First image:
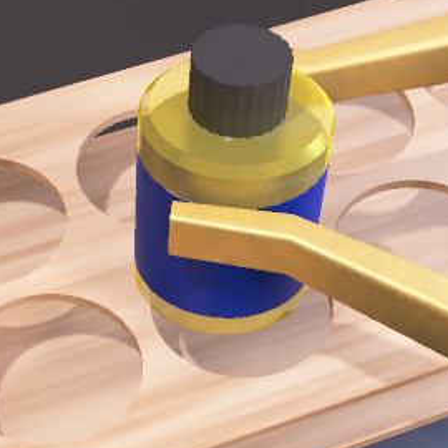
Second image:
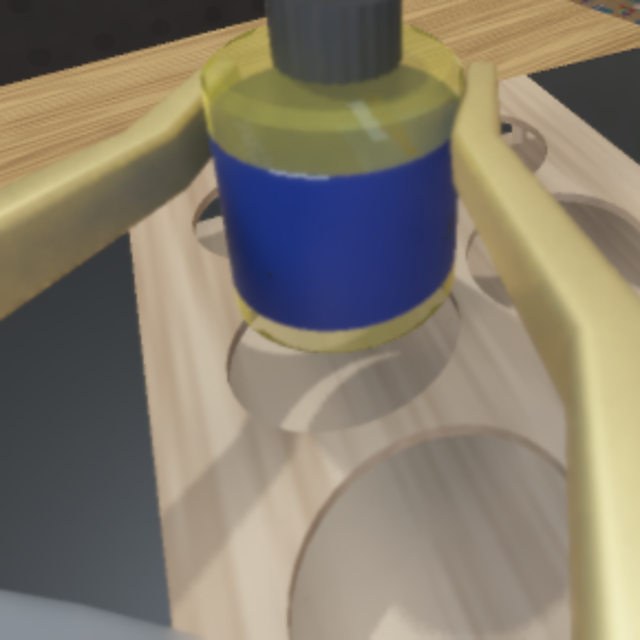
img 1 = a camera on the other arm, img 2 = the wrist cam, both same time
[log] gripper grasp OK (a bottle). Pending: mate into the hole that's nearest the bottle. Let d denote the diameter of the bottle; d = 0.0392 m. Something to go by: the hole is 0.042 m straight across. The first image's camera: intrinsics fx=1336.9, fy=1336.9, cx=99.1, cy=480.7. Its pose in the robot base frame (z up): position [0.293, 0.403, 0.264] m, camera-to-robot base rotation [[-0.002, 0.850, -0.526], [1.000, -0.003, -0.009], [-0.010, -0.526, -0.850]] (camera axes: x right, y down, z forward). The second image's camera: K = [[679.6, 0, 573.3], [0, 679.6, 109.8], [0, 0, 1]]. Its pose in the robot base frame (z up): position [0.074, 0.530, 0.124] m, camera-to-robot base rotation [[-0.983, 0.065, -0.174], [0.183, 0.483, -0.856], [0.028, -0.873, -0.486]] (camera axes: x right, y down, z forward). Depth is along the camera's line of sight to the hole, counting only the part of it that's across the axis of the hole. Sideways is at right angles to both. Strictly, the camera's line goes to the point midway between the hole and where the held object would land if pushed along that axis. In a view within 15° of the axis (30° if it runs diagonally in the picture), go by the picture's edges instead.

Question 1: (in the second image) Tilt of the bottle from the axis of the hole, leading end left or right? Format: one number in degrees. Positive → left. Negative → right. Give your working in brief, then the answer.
Leading end at (350,278)
50 mm back along its center line: (337,36)
If it were straight, that would be at (308,35)
The difference has a component of 28.9 px right
At about 6.84 px/mm, that's 28.9 / 6.84 = 4.2 mm
Its top leans asin(4.2 / 50) = 5° that way, so its leading end points left
=> 5
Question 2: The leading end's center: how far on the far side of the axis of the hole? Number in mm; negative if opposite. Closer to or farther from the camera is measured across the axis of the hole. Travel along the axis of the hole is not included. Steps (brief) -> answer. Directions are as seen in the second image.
The second image: leading end at (350,278), hole at (348,332)
The first image: leading end at (220,276), hole at (241,303)
Let g be the gap along the axis, d the offset away from the second image's camera, and s the offset to the right in the second image
s ≈ 2.1 mm
In the second image it looks 9.5 mm out along the axis: 0.71 g + 0.71 d - 0.01 s = 9.5
In the first image it looks -5.4 mm across the axis (right is positive): -0.93 d - 0.36 s = -5.4
Solving: g = 8.4 mm, d = 5.0 mm
=> 5.0
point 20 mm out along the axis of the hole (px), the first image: (248,245)
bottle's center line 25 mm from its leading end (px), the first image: (229,190)
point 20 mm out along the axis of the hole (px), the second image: (333,251)
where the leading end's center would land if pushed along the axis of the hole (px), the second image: (356,311)
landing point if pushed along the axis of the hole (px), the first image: (218,300)
